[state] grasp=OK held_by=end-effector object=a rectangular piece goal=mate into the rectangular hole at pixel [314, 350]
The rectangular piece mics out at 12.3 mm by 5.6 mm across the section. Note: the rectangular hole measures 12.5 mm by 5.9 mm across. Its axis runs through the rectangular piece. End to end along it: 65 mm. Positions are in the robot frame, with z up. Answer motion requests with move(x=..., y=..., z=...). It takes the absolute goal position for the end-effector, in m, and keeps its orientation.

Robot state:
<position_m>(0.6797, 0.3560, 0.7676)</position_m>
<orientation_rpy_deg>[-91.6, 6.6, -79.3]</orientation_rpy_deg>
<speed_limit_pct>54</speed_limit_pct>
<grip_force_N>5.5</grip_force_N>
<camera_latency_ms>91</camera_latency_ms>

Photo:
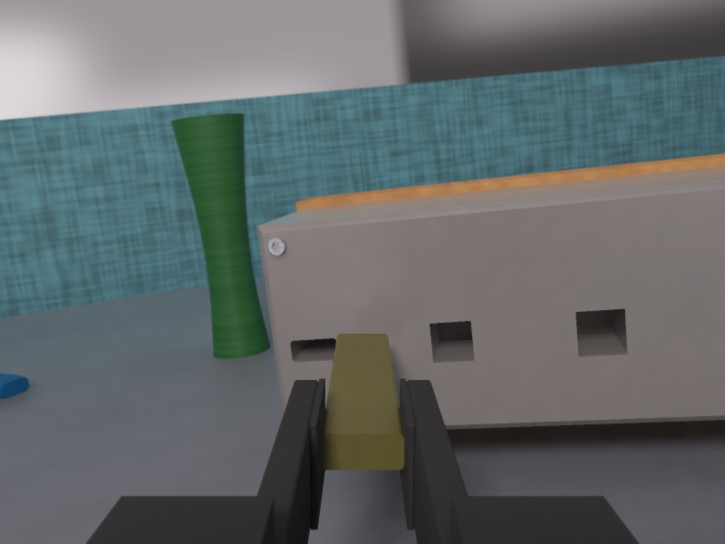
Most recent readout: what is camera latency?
91 ms

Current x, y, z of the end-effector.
(0.6797, 0.3560, 0.7676)
